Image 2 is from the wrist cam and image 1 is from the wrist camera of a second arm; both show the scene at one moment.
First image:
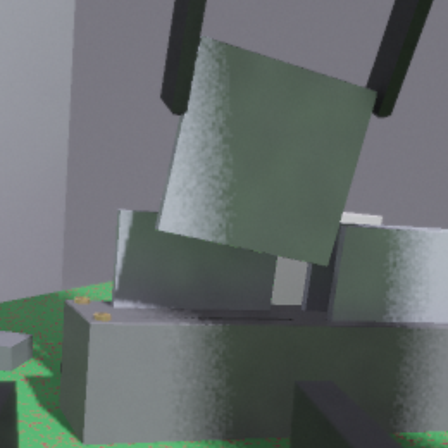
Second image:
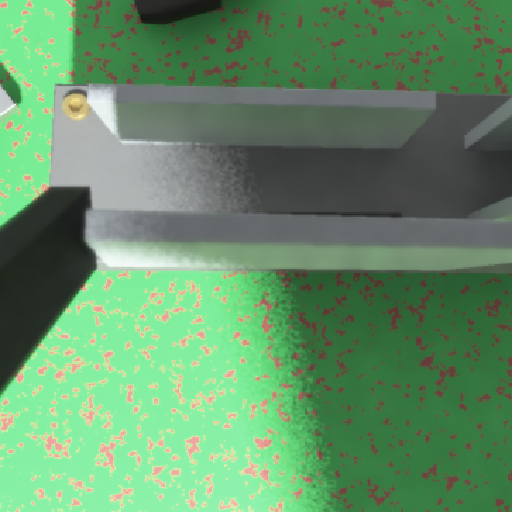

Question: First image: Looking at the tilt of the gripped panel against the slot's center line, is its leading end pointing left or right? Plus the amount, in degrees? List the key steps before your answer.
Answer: Leading end at (244,248)
50 mm back along its center line: (285,89)
If it were straight, that would be at (264,85)
The difference has a component of 21.6 px right
At about 3.26 px/mm, that's 21.6 / 3.26 = 6.6 mm
Its top leans asin(6.6 / 50) = 8° that way, so its leading end points left
Answer: 8° left

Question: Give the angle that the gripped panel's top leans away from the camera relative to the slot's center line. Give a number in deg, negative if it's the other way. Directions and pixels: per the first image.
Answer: +3

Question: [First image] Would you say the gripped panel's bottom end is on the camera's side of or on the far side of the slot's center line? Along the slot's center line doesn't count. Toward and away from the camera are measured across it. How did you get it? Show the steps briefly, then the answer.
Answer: Leading end at (244,248), slot at (212,318)
Gap along the axis ≈ 25.6 mm
Pushed straight in, it lands at (234,324)
Its miss has a component of 4.2 px towards the camera
Scale that way ≈ 0.54 px/mm
Offset = 4.2 / 0.54 = 7.8 mm
Answer: camera's side
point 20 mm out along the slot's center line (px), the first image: (218,261)
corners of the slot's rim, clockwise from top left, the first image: (125,315), (289,318), (294,320), (128,318)
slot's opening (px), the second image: (261,220)
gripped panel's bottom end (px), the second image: (282,259)
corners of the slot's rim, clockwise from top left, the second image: (117,210), (401,213), (402,229), (117,226)
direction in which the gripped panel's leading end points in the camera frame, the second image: [-0.22, 0.13, 0.97]
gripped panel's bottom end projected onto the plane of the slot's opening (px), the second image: (278,266)

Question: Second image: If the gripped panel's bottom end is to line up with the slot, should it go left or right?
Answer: left

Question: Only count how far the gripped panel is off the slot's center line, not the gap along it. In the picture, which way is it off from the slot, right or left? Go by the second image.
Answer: right
